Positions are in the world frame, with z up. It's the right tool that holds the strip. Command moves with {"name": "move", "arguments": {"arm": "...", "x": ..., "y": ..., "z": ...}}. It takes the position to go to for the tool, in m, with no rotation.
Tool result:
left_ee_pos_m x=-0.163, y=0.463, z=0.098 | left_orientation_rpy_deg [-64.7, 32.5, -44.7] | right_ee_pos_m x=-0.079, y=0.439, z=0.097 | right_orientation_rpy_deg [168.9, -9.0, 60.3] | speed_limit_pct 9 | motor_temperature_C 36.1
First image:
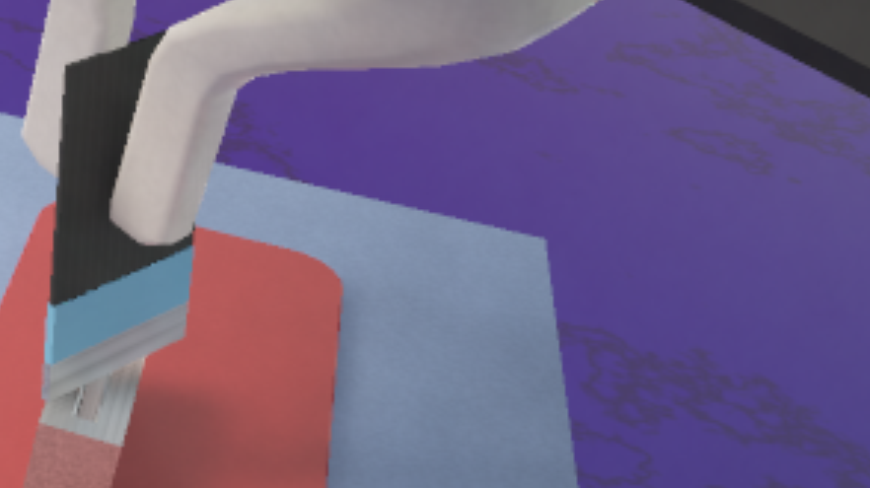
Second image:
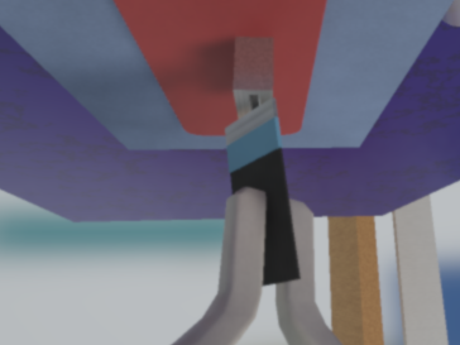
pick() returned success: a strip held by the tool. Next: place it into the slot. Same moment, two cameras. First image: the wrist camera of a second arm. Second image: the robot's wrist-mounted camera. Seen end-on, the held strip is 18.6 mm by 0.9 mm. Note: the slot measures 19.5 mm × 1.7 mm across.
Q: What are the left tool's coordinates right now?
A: x=-0.163, y=0.463, z=0.098

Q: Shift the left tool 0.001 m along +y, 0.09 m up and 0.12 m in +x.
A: {"name": "move", "arguments": {"arm": "left", "x": -0.043, "y": 0.464, "z": 0.188}}

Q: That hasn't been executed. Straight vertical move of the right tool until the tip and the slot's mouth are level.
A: {"name": "move", "arguments": {"arm": "right", "x": -0.079, "y": 0.439, "z": 0.096}}
